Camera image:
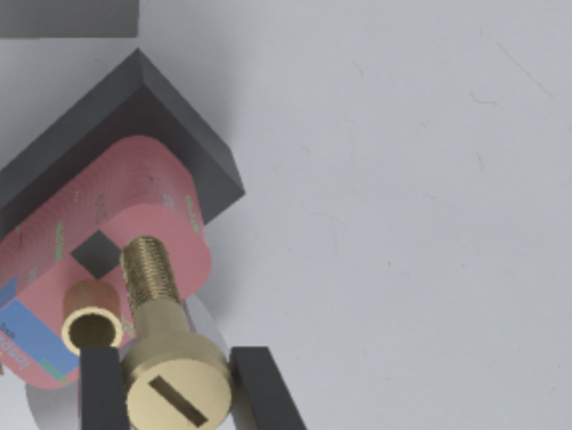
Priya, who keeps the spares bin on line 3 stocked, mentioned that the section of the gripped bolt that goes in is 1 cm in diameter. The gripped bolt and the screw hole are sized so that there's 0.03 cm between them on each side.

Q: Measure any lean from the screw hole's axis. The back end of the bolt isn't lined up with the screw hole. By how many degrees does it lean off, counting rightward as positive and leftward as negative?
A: +3°

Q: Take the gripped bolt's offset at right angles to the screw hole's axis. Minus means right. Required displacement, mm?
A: 12.0 mm

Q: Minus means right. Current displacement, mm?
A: -12.0 mm

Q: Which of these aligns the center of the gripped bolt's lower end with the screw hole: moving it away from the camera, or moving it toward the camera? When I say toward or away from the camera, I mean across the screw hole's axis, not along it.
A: Away
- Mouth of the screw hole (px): [92, 333]
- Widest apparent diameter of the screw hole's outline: 48 px
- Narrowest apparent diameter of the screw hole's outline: 40 px
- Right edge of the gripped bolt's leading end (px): [166, 252]
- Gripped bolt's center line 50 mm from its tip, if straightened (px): [160, 400]
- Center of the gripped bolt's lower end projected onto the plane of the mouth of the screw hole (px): [143, 253]
